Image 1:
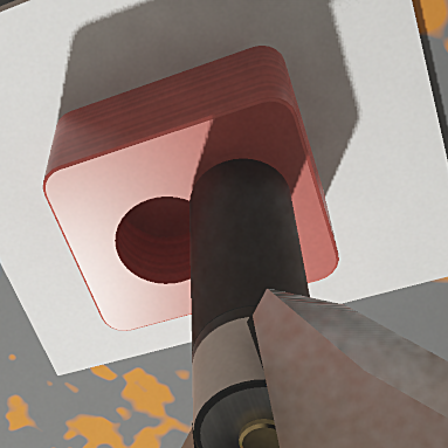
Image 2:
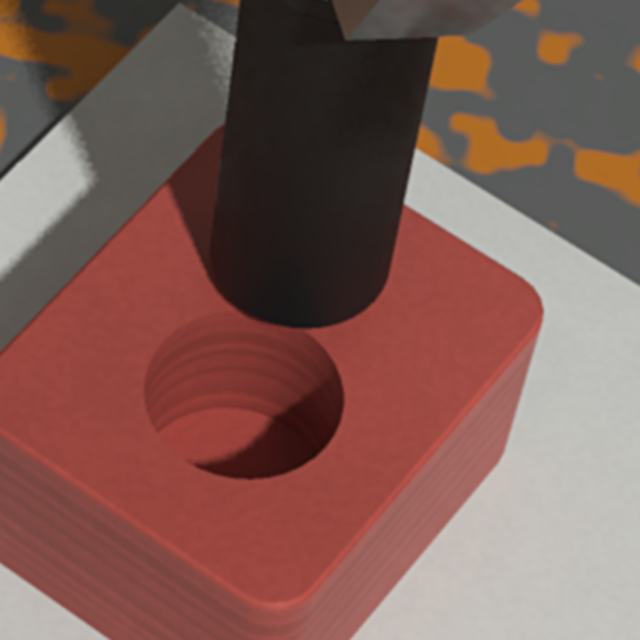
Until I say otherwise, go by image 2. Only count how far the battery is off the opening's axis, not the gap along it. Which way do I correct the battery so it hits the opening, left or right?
left
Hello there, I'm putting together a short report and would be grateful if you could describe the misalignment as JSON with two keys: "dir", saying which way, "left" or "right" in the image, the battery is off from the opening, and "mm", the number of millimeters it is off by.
{"dir": "right", "mm": 2.6}
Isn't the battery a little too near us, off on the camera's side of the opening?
No
